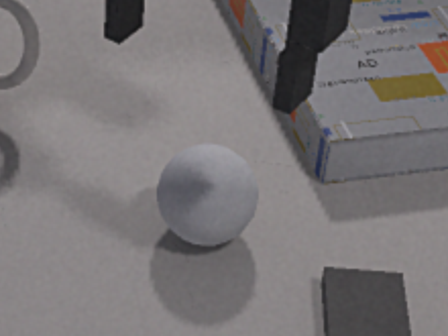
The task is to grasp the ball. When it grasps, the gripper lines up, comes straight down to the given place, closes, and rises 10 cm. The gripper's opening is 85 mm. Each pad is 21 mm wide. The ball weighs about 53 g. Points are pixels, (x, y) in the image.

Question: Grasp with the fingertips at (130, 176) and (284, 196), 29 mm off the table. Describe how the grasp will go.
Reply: It's held firmly, and lifts cleanly.
